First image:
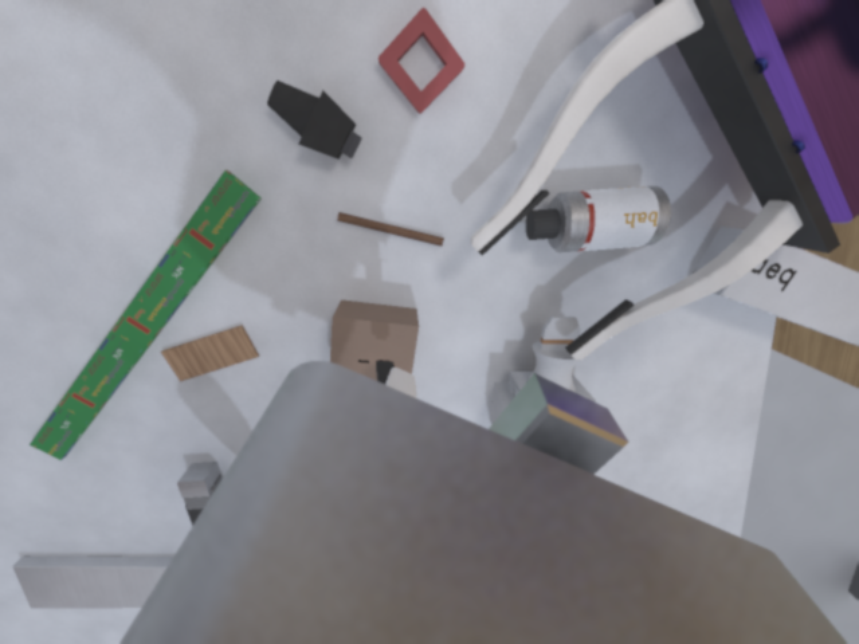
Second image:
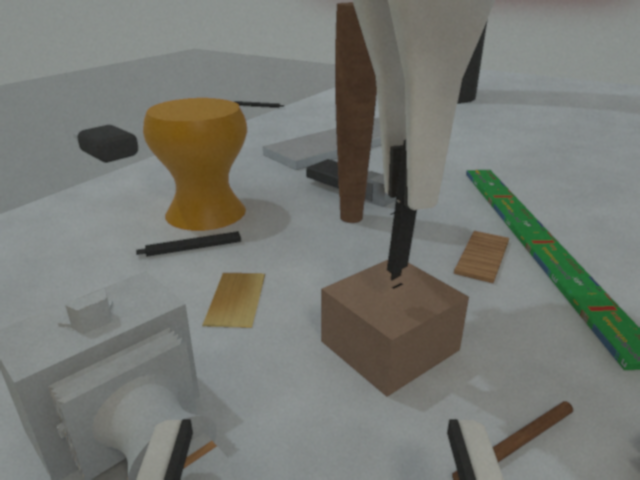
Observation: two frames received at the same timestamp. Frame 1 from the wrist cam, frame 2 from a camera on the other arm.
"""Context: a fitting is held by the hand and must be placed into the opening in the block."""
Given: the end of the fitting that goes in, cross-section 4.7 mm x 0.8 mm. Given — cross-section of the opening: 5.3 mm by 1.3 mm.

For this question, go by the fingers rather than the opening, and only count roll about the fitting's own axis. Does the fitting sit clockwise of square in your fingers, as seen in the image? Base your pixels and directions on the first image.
No
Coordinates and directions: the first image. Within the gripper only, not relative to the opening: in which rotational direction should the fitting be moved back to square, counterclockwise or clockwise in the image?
Clockwise
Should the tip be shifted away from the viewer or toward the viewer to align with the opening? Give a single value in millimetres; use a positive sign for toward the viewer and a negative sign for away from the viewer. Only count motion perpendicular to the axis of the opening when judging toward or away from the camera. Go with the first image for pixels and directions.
-7.8
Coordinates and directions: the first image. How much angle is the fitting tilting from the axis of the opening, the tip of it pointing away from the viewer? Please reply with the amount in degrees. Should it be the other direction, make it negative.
8
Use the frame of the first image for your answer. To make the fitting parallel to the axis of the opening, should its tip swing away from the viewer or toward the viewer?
toward
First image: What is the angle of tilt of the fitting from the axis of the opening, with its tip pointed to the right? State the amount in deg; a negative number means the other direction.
-5
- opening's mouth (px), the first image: [363, 361]
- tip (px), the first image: [383, 360]
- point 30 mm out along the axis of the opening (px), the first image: [356, 395]
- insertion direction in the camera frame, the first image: [-0.07, -0.36, 0.93]
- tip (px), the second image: [395, 277]
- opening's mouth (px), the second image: [397, 285]
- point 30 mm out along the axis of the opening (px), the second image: [403, 215]
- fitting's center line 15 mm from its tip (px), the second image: [400, 244]
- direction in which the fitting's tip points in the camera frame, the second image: [-0.02, 0.78, 0.62]
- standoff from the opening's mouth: 11.3 mm
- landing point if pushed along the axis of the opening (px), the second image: [393, 304]
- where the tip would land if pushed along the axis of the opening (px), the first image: [385, 349]
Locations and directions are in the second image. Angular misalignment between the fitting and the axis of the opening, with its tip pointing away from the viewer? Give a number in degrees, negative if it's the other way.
9
